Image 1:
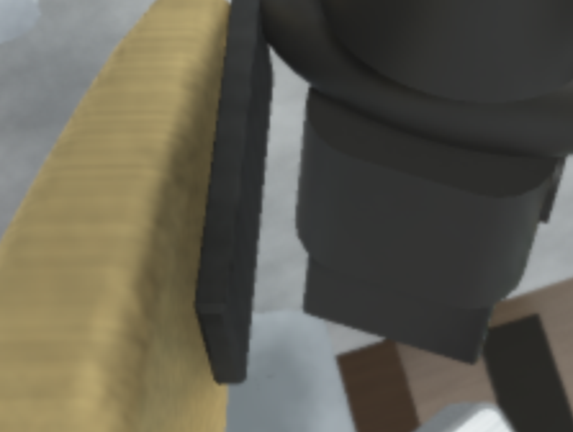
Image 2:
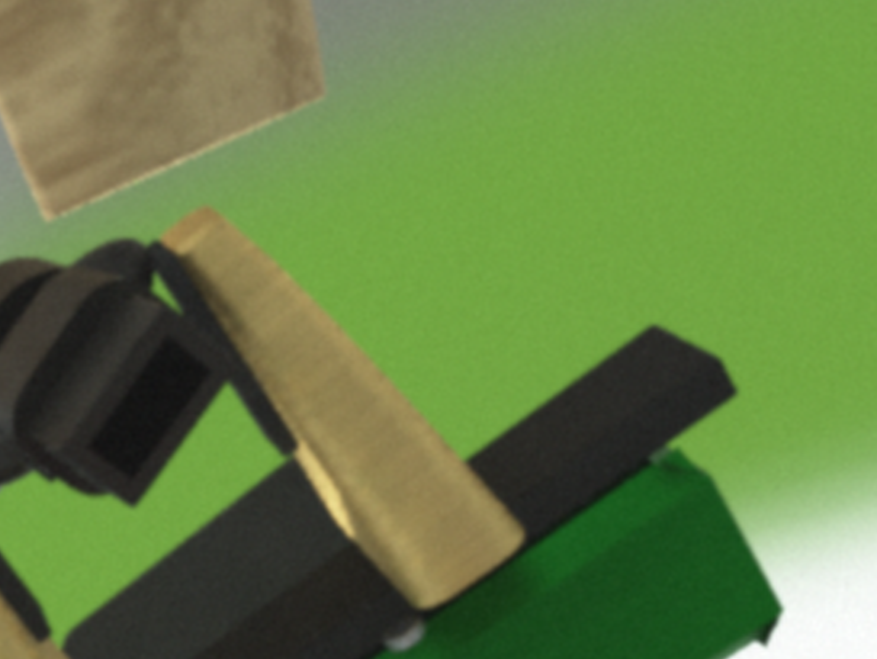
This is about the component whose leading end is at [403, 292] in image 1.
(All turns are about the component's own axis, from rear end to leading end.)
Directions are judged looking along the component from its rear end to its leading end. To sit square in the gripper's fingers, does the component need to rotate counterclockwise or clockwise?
counterclockwise
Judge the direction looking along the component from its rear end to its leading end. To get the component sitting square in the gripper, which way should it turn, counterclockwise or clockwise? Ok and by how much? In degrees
counterclockwise, 16°
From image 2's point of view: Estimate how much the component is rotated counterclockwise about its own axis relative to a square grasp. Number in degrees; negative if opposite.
16
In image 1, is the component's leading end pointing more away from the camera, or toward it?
away
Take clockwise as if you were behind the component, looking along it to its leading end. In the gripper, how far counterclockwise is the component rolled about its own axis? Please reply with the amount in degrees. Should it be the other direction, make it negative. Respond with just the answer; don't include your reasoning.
-16
